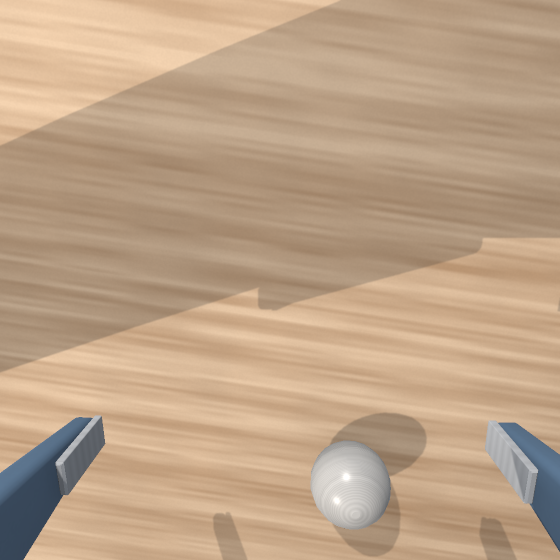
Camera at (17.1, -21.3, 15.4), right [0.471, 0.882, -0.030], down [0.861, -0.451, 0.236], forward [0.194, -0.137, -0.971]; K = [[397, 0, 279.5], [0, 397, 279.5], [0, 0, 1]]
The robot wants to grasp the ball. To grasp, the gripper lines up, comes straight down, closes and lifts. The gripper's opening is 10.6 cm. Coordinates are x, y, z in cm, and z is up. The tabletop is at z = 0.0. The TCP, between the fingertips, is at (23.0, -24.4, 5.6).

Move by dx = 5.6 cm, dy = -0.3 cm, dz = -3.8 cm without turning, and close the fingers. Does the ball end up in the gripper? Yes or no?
Yes

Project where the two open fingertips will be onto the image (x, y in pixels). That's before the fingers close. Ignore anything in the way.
(219, 484) and (486, 489)

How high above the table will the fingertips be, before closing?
1.8 cm

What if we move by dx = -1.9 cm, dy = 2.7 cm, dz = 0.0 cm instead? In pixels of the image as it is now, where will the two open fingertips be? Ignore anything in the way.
(147, 332) and (557, 334)

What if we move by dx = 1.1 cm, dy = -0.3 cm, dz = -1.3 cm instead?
(134, 436) and (468, 440)

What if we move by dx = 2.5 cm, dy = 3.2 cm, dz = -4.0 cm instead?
(258, 383) and (541, 385)
